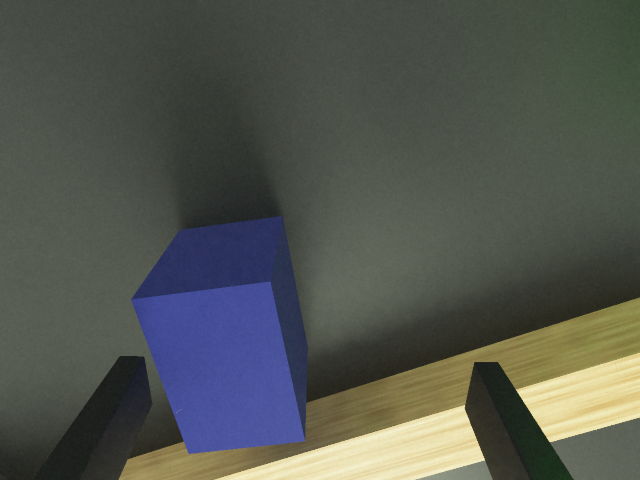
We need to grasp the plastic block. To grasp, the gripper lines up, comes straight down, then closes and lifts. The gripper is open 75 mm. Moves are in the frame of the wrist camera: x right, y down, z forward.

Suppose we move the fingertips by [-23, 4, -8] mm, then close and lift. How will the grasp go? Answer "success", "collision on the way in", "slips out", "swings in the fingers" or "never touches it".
never touches it

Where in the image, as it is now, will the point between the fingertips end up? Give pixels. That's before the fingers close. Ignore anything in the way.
[204, 413]

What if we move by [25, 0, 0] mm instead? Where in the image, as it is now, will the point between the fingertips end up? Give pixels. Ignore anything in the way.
[418, 383]

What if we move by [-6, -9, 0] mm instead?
[283, 344]
